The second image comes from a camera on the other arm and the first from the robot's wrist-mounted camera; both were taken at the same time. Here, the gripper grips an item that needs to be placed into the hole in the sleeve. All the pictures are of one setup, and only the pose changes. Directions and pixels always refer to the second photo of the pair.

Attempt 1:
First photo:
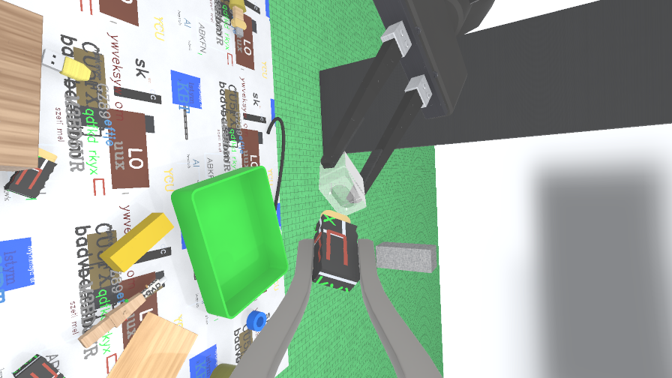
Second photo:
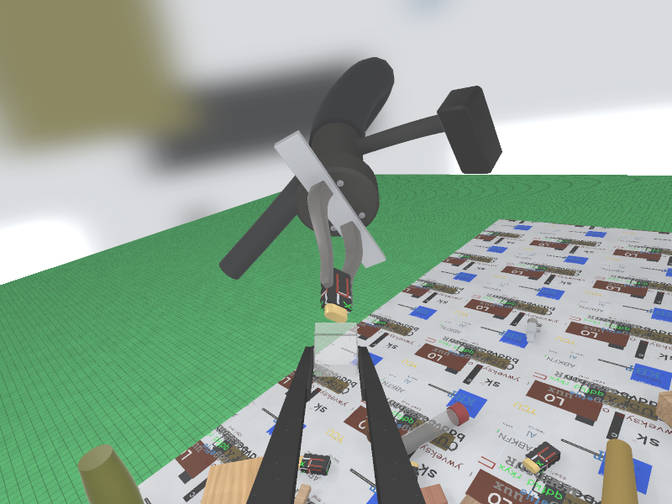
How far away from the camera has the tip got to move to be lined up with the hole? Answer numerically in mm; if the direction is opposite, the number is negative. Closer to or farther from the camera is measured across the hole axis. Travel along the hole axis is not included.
-4.2
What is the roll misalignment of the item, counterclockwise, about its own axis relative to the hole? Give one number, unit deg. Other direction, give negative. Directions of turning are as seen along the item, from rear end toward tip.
+34
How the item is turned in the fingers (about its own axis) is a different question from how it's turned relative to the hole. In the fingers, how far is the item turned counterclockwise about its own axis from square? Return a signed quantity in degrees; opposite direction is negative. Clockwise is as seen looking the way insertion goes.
-26
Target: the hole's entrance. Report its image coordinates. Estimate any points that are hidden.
[335, 330]
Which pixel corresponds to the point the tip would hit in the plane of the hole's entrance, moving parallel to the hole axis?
[336, 335]
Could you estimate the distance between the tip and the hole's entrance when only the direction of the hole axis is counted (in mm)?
11.8 mm

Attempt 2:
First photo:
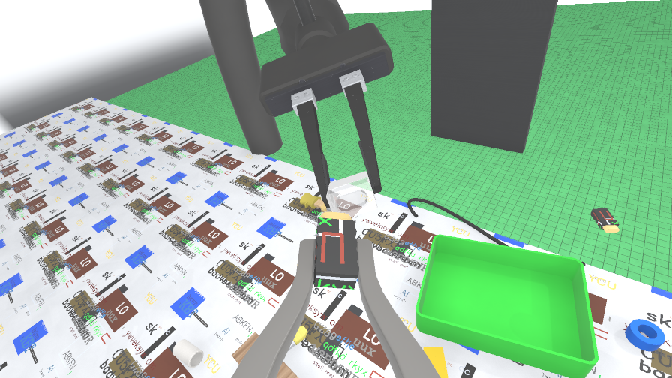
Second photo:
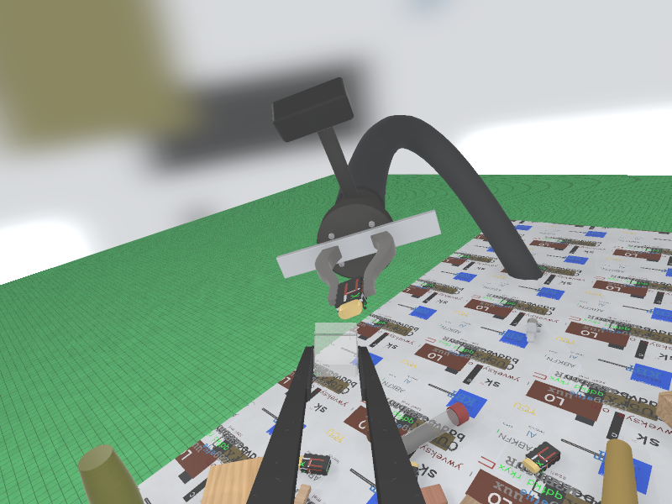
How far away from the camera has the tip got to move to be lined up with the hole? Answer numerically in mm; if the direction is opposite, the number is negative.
-0.8
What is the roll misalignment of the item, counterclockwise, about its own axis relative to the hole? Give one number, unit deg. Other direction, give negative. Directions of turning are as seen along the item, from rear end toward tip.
-27
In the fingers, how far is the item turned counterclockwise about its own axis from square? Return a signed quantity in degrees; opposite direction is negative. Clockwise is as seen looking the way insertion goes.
-7
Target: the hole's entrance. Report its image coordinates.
[335, 330]
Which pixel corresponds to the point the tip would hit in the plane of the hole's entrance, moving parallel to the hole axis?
[350, 331]
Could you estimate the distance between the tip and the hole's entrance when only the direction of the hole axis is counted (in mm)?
12.8 mm

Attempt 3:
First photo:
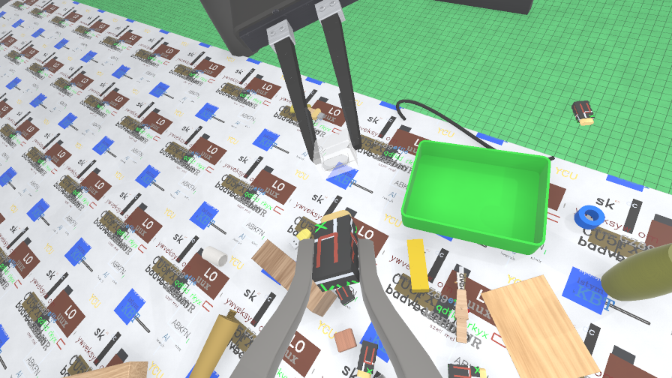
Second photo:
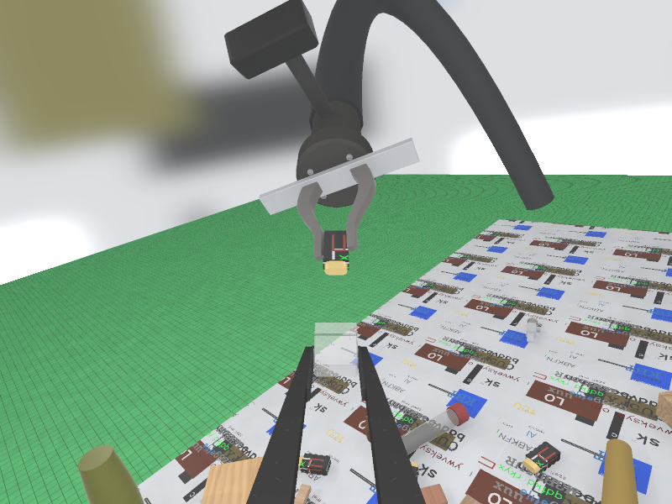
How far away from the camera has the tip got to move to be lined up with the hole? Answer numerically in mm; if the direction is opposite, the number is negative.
+0.1
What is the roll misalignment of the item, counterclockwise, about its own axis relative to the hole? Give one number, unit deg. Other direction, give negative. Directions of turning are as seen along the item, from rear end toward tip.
0
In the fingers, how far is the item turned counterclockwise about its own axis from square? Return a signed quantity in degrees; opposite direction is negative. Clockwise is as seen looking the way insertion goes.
+24
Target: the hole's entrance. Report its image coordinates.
[335, 330]
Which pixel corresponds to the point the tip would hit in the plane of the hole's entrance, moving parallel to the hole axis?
[335, 330]
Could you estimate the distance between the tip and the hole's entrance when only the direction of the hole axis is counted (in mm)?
43.9 mm

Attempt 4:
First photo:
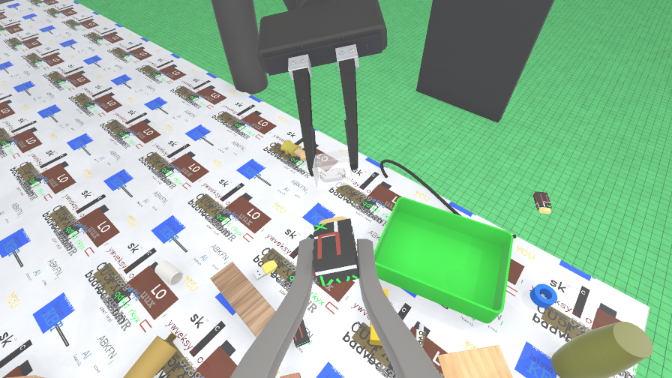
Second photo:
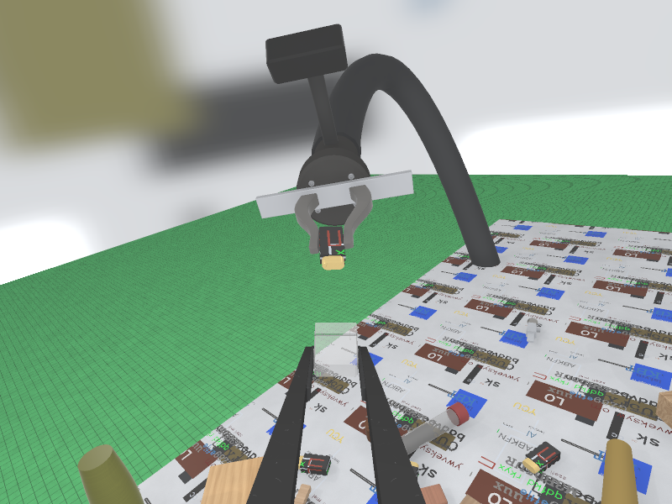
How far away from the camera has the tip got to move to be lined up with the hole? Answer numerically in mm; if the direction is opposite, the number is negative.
-1.5
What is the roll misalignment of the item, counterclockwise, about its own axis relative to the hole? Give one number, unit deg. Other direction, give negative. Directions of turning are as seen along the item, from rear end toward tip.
+1
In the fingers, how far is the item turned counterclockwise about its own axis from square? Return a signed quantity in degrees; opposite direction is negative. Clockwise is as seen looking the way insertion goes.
+12
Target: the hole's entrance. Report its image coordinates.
[335, 330]
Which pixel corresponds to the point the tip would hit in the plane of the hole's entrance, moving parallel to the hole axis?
[332, 332]
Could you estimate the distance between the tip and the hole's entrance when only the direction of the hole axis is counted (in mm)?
50.2 mm
